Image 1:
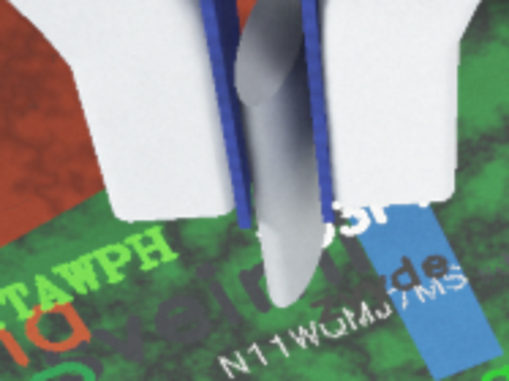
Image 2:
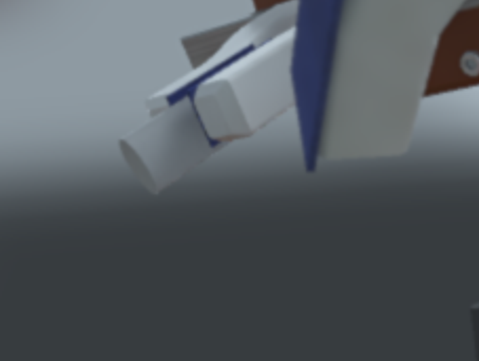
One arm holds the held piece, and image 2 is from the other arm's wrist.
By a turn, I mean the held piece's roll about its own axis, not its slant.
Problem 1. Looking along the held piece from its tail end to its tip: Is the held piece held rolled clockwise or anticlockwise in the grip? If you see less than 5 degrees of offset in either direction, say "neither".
clockwise
